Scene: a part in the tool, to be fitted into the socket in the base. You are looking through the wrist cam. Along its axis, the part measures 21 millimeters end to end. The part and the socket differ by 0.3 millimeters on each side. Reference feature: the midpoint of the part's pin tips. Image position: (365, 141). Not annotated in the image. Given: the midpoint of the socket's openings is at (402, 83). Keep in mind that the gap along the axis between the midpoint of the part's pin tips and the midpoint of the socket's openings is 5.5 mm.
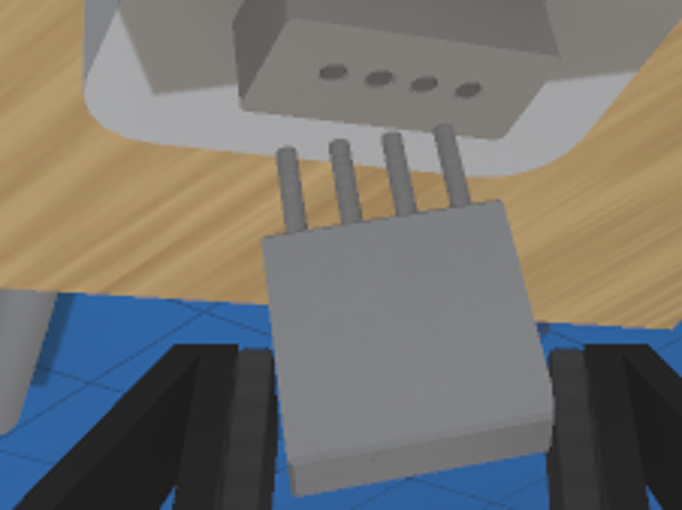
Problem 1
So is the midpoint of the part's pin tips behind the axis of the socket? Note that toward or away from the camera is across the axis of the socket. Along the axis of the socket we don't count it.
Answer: No
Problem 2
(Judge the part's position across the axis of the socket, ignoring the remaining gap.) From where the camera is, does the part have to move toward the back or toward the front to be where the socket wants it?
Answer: back
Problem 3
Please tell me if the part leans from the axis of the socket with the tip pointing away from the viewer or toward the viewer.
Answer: Away
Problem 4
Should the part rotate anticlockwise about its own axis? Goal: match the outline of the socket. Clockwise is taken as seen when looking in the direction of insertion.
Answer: No
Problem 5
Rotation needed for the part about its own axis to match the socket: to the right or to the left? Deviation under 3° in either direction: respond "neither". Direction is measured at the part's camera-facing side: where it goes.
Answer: Right
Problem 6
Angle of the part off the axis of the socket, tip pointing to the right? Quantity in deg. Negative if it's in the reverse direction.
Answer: -1.3
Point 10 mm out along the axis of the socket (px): (426, 208)
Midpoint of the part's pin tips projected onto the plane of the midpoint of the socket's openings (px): (354, 73)
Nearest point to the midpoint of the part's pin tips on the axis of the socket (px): (415, 150)
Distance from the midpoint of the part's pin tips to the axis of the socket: 3.9 mm
